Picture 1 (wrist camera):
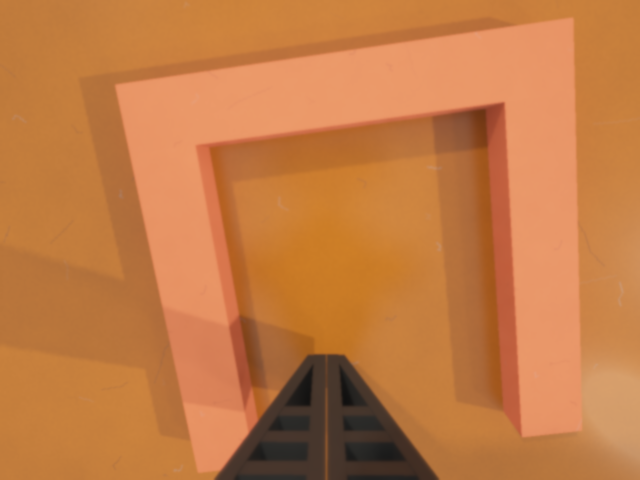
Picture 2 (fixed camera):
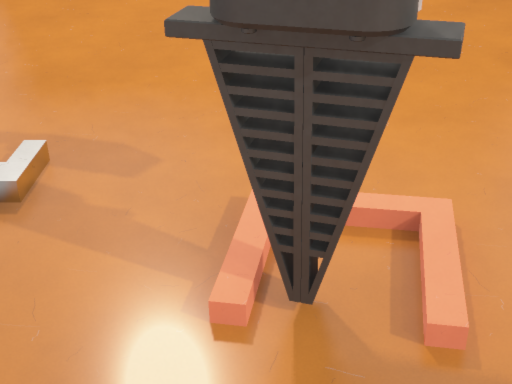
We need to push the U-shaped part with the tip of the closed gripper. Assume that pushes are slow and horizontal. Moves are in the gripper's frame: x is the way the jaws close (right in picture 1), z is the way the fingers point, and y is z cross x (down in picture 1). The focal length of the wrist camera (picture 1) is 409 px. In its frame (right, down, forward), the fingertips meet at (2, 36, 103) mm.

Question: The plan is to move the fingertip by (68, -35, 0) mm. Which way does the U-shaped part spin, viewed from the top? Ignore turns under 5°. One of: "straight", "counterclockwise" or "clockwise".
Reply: counterclockwise

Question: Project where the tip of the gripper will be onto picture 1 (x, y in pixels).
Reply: (617, 247)

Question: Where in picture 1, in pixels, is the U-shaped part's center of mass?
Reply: (358, 221)
